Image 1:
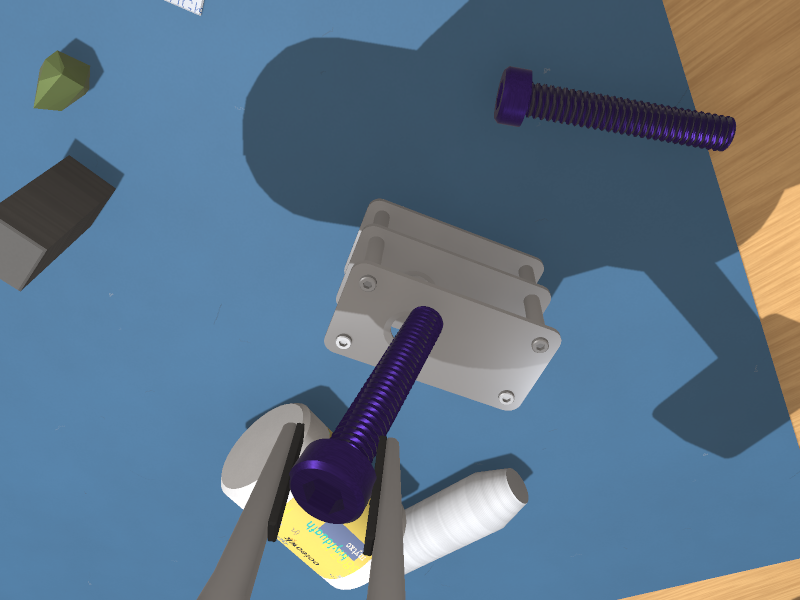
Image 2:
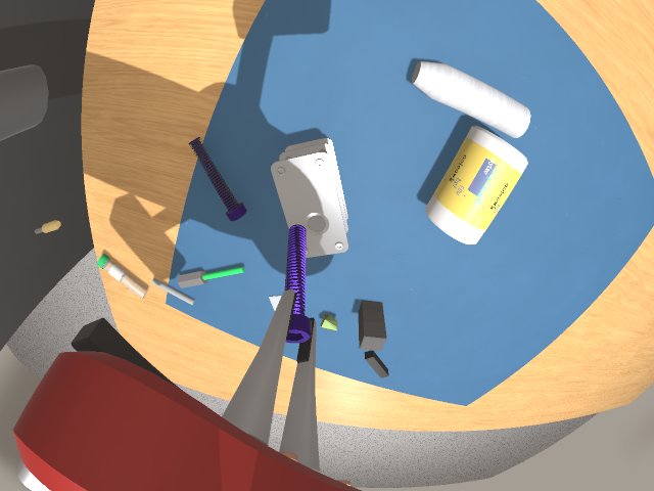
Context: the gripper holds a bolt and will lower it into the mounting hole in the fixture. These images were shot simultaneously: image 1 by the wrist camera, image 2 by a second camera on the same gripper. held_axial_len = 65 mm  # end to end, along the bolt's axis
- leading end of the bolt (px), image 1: (426, 321)
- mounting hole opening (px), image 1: (409, 332)
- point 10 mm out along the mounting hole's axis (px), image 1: (407, 354)
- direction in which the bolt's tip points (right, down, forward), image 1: [0.32, -0.47, 0.82]
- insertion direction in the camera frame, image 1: [0.07, -0.54, 0.84]
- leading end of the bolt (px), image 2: (297, 230)
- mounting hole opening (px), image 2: (316, 224)
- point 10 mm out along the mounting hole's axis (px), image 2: (314, 232)
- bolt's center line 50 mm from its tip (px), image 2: (294, 306)
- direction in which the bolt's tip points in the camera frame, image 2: [-0.04, -0.72, 0.69]
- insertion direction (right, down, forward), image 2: [0.06, -0.53, 0.85]
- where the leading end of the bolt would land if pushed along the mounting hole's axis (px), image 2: (299, 225)
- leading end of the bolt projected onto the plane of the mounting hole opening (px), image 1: (427, 307)

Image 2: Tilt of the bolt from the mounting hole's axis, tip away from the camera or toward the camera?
toward

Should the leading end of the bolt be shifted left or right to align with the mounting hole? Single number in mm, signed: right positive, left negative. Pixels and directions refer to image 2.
9.7

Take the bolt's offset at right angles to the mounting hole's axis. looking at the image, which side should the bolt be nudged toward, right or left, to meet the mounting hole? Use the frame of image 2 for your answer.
right

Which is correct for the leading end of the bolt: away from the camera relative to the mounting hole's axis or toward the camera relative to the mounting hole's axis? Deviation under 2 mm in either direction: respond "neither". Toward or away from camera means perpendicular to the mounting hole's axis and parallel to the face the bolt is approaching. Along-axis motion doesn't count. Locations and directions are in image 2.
away

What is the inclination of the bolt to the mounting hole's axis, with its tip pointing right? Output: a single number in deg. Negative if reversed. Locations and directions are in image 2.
-9
